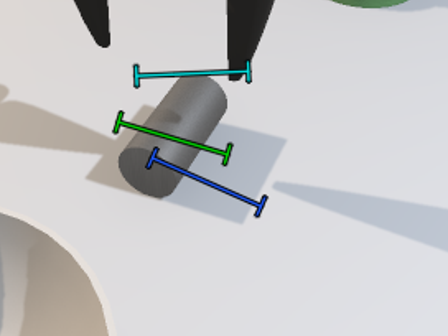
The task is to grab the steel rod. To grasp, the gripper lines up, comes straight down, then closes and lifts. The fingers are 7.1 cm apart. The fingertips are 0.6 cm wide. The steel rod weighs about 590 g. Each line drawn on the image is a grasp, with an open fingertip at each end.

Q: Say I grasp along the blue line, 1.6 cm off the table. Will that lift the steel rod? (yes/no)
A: no
